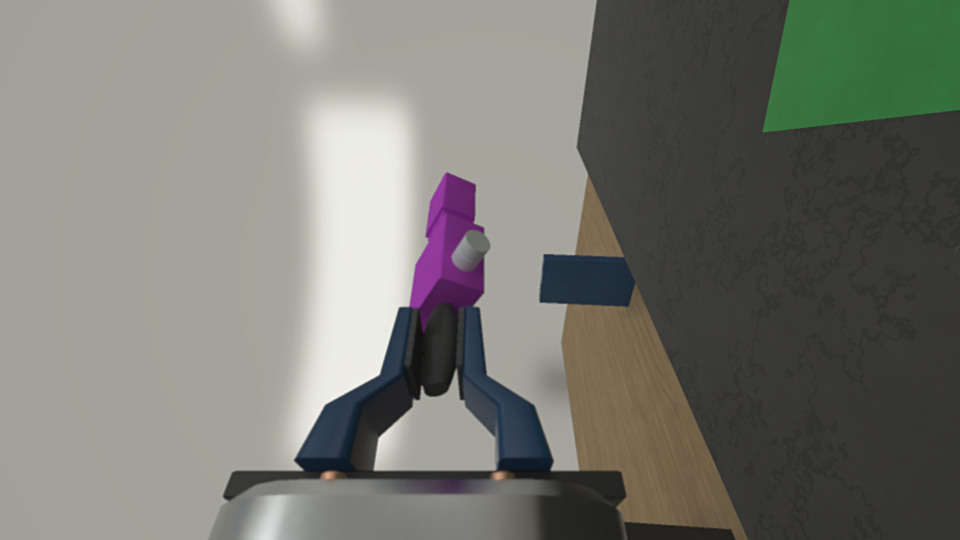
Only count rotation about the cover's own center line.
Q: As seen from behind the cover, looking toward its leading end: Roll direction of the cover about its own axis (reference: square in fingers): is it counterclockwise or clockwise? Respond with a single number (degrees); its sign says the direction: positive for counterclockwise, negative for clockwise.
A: -27
